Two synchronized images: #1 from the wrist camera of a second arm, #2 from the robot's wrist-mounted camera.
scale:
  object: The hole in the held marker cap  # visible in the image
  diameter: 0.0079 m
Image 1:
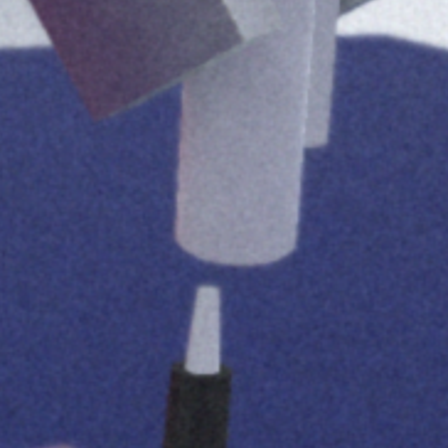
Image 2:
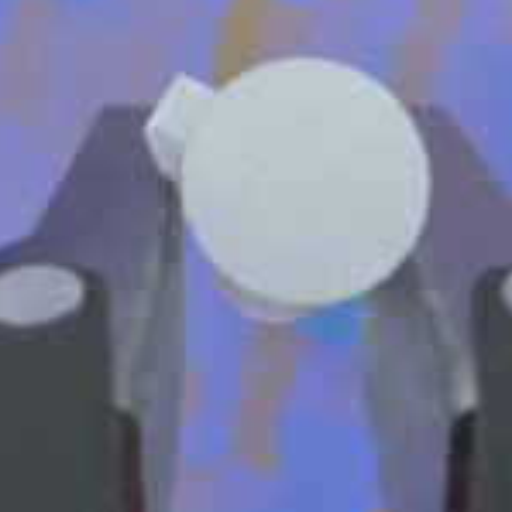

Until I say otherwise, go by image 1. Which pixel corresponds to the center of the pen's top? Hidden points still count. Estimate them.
(208, 289)

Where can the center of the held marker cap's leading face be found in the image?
(235, 240)

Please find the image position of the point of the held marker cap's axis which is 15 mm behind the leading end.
(244, 97)

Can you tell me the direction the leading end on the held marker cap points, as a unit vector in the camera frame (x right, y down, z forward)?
[-0.05, 0.87, 0.49]

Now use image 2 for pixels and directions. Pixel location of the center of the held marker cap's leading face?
(274, 255)

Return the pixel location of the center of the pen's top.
(314, 258)

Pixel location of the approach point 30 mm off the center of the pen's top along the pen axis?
(271, 268)

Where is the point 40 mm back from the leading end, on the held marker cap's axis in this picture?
(296, 200)

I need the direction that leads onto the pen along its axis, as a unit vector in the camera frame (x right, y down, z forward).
[0.16, 0.21, 0.96]

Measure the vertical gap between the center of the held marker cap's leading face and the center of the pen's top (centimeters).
0.45 cm

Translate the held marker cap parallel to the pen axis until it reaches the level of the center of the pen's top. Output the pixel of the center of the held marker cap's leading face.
(280, 254)

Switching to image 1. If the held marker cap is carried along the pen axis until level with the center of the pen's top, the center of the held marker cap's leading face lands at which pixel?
(231, 284)

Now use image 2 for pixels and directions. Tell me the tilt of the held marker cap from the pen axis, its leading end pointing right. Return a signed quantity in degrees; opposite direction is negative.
-9

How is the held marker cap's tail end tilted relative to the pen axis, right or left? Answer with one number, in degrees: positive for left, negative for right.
-9

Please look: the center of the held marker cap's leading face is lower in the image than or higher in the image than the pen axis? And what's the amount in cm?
higher, 0.03 cm

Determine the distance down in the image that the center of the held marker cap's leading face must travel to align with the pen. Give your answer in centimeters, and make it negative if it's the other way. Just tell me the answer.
0.03

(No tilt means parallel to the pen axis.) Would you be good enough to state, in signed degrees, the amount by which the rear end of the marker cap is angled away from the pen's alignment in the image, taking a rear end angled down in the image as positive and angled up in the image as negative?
-5°
